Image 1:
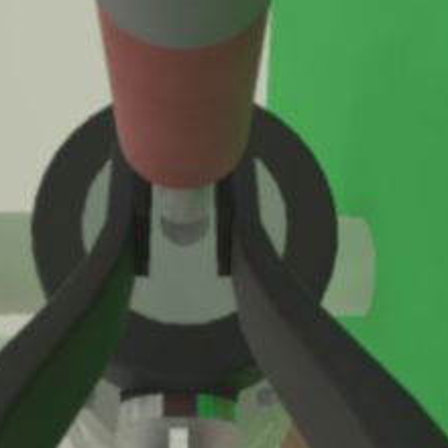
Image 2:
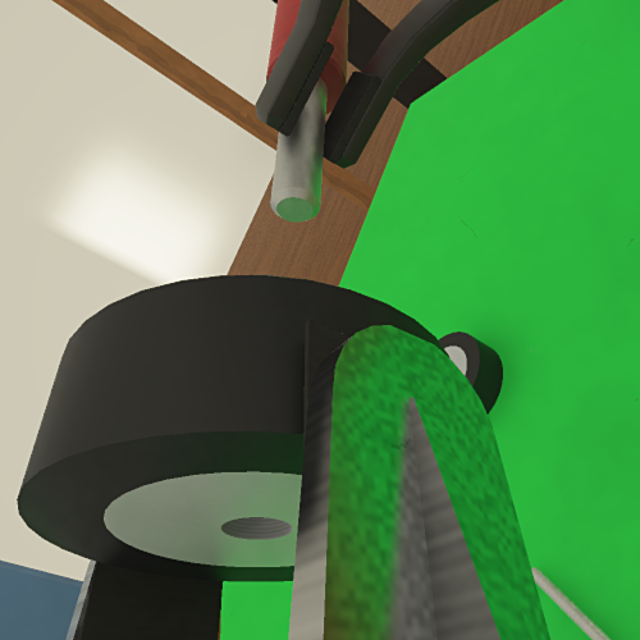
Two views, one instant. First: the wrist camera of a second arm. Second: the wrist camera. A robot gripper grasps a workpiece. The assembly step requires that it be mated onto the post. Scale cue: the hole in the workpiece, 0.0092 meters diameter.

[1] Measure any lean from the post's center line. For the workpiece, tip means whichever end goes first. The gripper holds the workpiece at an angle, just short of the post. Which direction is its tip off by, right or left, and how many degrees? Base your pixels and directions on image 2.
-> Left, 2 degrees
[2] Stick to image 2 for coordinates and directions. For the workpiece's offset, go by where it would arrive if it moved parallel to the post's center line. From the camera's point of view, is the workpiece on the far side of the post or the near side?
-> The far side
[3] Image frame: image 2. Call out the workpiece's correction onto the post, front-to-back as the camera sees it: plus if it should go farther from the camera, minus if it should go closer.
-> -4.0 mm
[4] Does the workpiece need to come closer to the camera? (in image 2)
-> Yes.
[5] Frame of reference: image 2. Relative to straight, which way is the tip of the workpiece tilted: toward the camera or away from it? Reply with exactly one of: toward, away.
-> away
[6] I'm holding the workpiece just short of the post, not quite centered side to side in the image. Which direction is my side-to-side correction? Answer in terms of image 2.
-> Rightward.
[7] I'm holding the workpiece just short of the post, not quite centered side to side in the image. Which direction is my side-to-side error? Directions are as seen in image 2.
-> Leftward.
